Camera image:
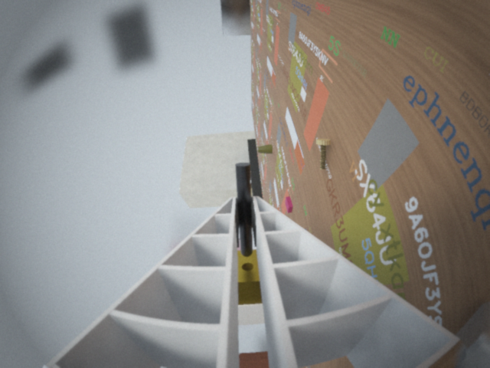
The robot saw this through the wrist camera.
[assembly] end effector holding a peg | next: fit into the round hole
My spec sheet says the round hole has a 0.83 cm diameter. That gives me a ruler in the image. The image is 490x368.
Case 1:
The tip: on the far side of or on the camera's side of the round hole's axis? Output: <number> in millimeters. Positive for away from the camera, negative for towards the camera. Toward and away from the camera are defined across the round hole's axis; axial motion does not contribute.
+3.3
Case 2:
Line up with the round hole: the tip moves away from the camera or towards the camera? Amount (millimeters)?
Towards, 3.3 mm
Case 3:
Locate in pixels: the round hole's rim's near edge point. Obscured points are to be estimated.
(247, 270)
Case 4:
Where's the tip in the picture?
(246, 255)
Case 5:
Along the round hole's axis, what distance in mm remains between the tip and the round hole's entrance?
7.2 mm
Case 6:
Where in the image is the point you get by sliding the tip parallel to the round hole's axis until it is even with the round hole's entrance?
(247, 263)
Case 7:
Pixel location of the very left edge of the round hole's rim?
(241, 267)
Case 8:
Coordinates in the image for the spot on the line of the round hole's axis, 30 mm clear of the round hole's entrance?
(244, 229)
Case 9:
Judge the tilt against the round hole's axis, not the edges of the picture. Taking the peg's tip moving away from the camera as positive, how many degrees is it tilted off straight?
2°
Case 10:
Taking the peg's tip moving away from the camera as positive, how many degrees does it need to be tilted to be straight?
-2°
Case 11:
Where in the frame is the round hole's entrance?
(247, 266)
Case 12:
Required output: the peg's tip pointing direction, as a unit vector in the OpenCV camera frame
[0.04, 0.94, 0.34]
